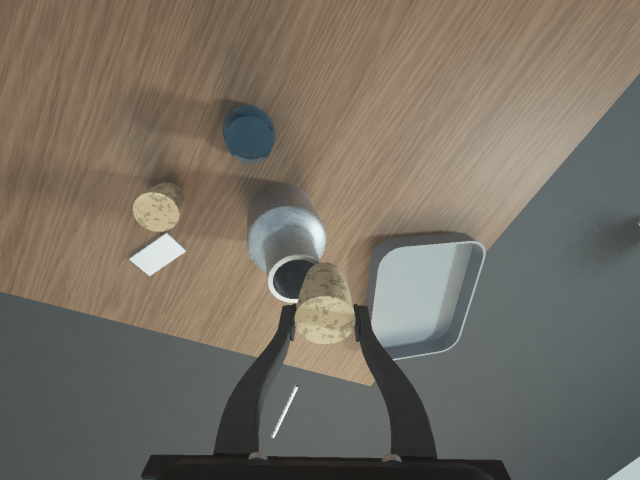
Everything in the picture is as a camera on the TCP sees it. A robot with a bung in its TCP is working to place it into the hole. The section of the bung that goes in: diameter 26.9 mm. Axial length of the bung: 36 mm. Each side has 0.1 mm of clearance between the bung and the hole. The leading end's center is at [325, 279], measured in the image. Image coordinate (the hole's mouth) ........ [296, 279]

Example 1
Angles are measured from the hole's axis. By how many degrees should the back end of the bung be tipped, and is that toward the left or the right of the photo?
12°, toward the right.
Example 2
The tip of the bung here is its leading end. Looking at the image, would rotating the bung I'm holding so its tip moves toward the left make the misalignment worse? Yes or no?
No
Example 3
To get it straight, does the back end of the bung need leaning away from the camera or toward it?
Away from the camera
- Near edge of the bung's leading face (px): [320, 262]
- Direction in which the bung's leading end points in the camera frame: [0.02, -0.43, 0.90]
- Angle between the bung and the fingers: 0°
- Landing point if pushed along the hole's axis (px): [324, 276]
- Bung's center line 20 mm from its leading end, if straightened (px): [333, 300]
